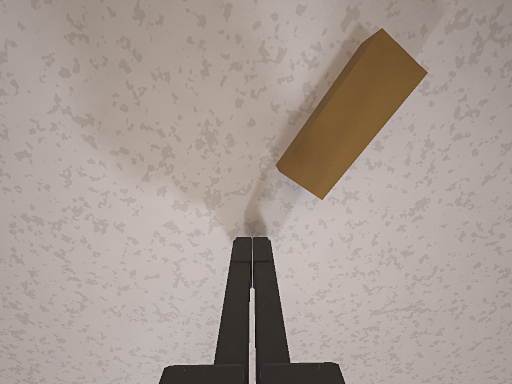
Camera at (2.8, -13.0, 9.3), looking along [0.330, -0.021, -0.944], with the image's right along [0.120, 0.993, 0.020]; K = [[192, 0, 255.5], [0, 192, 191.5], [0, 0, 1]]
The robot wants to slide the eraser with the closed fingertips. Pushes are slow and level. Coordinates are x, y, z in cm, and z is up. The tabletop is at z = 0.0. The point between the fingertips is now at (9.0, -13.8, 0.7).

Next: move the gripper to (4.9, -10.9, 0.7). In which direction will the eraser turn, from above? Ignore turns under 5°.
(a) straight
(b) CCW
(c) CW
a

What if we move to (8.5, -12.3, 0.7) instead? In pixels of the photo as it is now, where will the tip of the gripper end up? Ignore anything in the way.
(279, 239)

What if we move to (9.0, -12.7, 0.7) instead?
(273, 247)

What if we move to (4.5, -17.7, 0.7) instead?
(155, 177)

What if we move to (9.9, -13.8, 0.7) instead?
(254, 263)

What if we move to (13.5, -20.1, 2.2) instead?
(146, 351)
